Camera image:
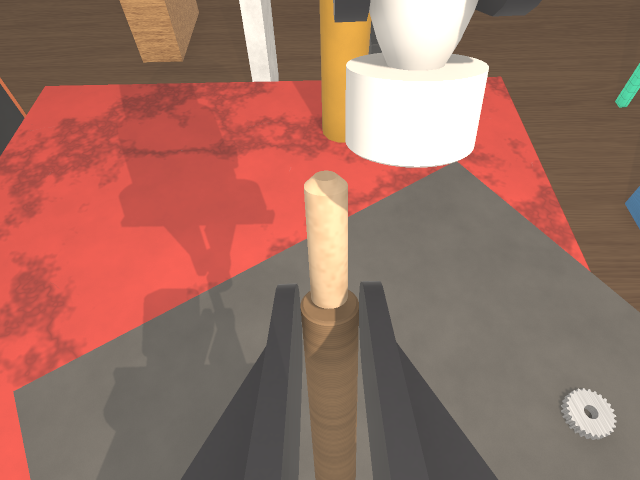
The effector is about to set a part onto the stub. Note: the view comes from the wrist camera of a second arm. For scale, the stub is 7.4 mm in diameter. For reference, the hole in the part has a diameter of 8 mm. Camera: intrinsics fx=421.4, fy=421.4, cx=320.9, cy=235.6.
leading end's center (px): (408, 142)
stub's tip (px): (325, 175)
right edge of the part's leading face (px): (472, 143)
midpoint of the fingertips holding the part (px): (423, 15)
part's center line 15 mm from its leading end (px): (420, 16)
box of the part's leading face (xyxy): [345, 121, 473, 168]
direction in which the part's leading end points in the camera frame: [0.02, 0.83, 0.55]
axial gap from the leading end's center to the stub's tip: 9.1 mm
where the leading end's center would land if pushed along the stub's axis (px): (403, 201)
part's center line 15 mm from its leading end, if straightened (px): (418, 16)
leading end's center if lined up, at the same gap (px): (323, 121)
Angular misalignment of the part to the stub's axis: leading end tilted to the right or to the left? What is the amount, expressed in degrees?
left, 1°
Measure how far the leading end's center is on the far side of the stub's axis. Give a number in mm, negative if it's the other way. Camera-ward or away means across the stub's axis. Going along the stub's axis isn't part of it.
-8.5
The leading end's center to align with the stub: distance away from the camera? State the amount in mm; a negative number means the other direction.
8.5
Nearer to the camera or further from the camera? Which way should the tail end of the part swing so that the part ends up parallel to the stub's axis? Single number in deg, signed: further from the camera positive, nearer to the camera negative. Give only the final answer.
-1
